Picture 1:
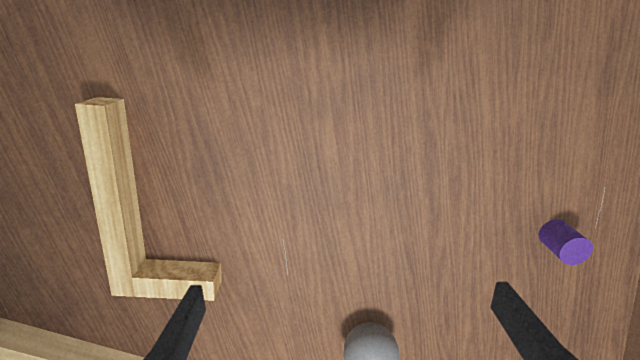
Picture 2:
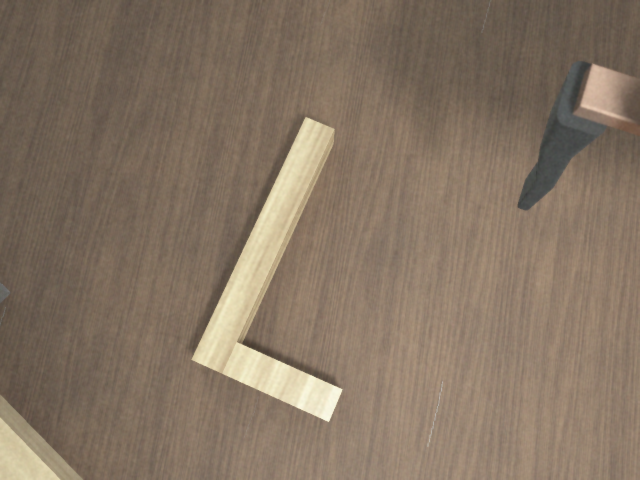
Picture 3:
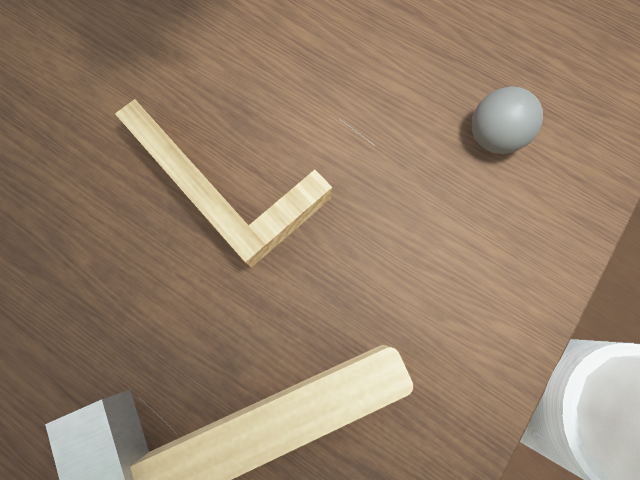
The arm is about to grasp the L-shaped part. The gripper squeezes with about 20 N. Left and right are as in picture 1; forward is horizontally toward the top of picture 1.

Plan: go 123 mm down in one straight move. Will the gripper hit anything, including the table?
No.
